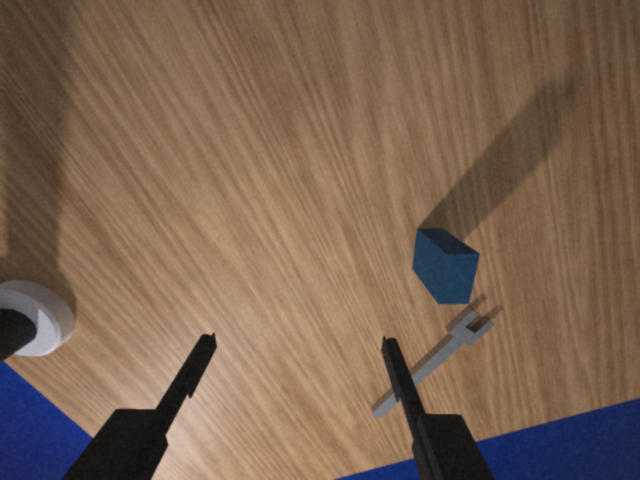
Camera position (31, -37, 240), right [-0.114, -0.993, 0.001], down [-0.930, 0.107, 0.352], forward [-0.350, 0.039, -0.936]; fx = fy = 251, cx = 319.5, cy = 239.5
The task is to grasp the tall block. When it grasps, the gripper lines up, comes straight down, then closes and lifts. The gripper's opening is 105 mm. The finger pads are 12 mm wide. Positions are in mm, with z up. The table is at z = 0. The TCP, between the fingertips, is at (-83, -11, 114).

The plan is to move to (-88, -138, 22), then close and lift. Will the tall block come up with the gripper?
Yes.
